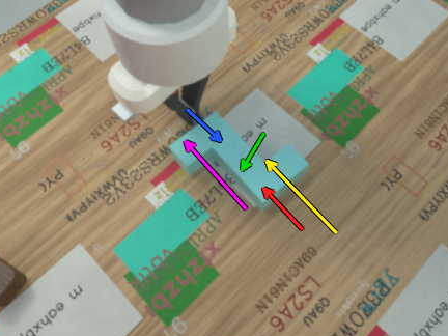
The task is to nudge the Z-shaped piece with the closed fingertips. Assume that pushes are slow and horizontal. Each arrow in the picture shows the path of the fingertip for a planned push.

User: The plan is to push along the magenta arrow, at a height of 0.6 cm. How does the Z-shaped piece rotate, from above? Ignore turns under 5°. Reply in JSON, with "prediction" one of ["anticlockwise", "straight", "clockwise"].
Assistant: {"prediction": "clockwise"}
